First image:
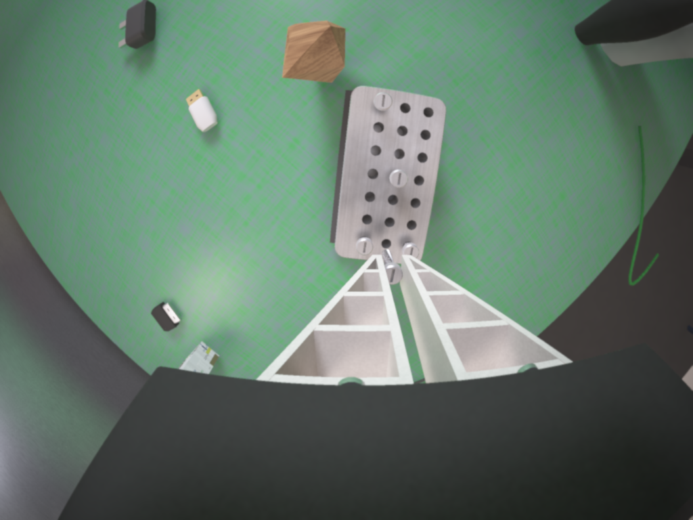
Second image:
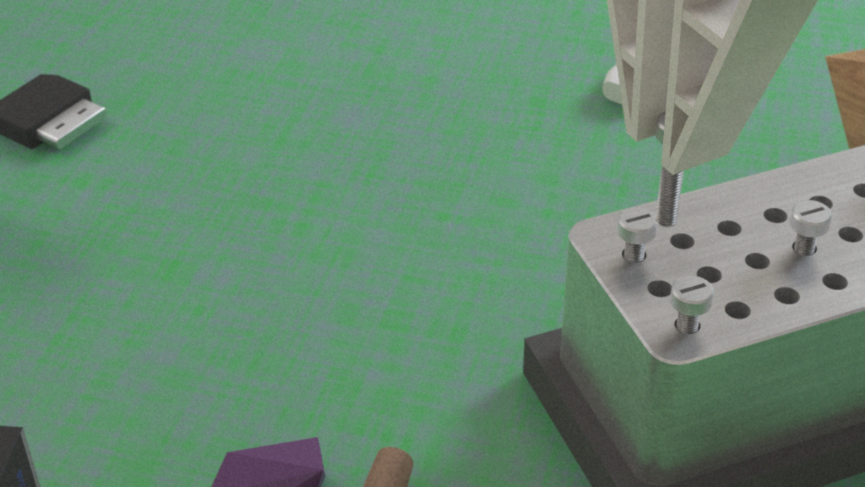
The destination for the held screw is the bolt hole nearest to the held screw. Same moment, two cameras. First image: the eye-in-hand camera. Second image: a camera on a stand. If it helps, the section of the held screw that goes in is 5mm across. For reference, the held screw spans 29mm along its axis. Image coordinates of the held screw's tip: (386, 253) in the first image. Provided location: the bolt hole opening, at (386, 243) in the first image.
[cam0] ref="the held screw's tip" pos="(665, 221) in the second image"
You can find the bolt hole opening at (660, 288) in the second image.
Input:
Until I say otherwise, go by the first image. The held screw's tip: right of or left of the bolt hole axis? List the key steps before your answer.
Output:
Tip at (386, 253), bolt hole at (386, 243)
Gap along the axis ≈ 19.1 mm
Pushed straight in, it lands at (382, 242)
Its miss has a component of 2.8 px left
Scale that way ≈ 1.67 px/mm
Offset = 2.8 / 1.67 = 1.7 mm
Answer: left

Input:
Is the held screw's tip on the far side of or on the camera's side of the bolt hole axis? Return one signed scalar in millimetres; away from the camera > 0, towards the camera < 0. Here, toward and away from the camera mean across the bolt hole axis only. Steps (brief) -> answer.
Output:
The first image: tip at (386, 253), bolt hole at (386, 243)
The second image: tip at (665, 221), bolt hole at (660, 288)
Let g be the gap along the axis, d the offset away from the first image's camera, and s the offset to the right in the first image
s ≈ -1.7 mm
In the first image it looks 4.9 mm out along the axis: 0.33 g + 0.94 d + 0.01 s = 4.9
In the second image it looks 15.6 mm out along the axis: 0.74 g - 0.57 d - 0.35 s = 15.6
Solving: g = 19.1 mm, d = -1.5 mm
Answer: -1.5

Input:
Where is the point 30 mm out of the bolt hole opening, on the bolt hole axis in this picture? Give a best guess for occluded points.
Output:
(392, 262)

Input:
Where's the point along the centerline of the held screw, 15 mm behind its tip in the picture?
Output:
(389, 264)

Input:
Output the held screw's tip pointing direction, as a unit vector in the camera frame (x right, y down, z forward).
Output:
[0.03, -0.37, 0.93]

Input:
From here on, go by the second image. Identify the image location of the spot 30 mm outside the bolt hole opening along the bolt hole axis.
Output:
(672, 190)

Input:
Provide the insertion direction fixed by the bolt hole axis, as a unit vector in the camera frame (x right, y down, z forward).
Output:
[0.01, 0.75, 0.66]

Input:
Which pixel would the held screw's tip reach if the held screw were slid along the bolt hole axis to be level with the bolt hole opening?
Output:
(658, 282)
